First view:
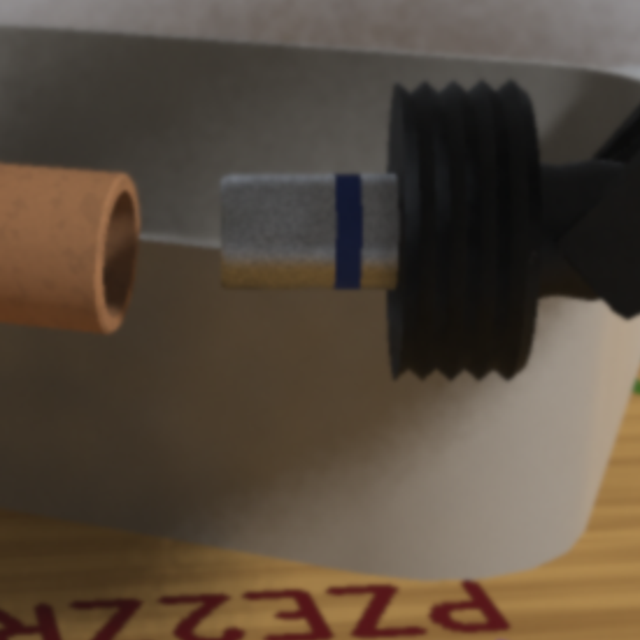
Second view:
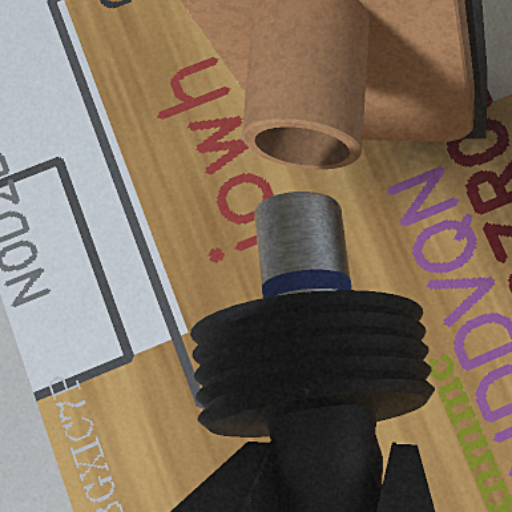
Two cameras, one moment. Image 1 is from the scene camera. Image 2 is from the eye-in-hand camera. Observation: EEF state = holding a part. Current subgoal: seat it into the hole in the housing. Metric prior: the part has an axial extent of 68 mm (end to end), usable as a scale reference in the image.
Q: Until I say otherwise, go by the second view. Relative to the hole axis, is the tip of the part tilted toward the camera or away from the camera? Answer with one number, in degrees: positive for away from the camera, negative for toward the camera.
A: 5

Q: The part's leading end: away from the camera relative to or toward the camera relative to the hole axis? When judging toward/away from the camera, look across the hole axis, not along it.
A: toward

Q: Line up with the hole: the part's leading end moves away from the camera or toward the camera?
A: away

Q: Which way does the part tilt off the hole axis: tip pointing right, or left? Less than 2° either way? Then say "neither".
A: left
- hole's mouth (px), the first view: (119, 254)
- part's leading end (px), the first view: (221, 232)
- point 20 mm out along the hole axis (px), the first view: (289, 269)
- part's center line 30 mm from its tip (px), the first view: (489, 231)
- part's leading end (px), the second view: (298, 208)
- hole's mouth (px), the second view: (302, 147)
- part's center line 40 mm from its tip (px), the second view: (327, 459)
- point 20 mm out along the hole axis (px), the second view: (294, 264)
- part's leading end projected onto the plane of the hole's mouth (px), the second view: (303, 138)
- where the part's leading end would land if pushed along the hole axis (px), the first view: (122, 224)

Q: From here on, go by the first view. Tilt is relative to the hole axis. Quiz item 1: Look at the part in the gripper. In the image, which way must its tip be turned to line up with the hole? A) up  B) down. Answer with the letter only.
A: A

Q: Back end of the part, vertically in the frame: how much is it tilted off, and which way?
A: 5°, up

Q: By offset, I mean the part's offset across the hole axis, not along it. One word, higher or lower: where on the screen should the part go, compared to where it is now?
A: lower

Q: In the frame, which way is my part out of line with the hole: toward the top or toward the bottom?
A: top
